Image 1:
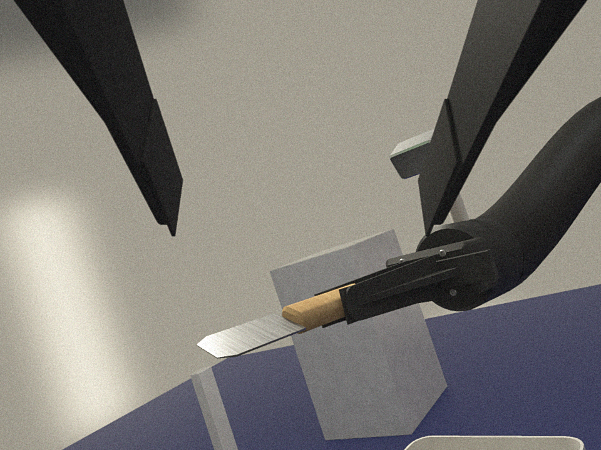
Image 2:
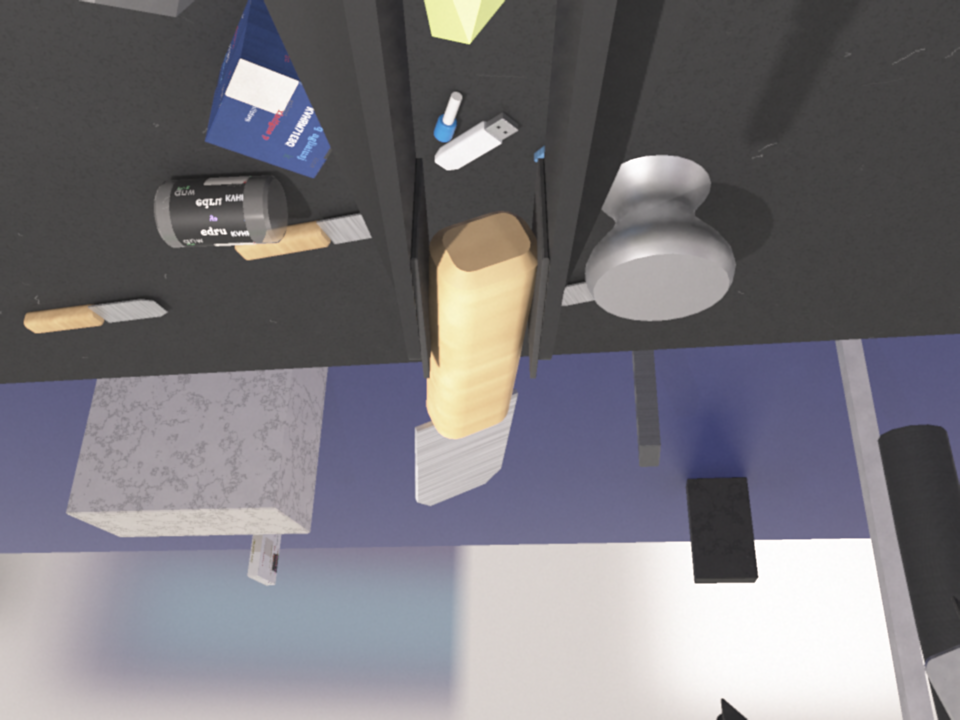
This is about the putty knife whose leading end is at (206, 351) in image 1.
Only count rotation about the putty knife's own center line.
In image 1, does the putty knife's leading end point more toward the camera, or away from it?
toward
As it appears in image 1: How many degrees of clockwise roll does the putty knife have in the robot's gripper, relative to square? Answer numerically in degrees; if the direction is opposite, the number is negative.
25
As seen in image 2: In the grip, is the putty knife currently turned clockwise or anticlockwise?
anticlockwise
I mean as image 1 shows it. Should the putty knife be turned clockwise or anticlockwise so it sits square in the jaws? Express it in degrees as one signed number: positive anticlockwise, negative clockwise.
25
